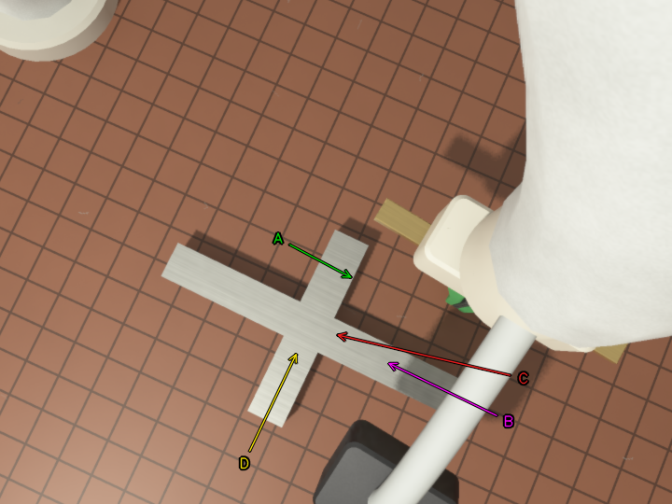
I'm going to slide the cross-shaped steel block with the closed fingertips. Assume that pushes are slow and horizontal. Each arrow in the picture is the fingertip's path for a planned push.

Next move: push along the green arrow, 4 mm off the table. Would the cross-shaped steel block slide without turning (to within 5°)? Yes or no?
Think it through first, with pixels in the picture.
The push goes from (289, 244) to (350, 277).
In the picture, it goes mostly right.
The center of mass is at (309, 327).
The push's line passes above the center of mass.
Pushing right, above the center of mass, turns it clockwise.
Answer: No
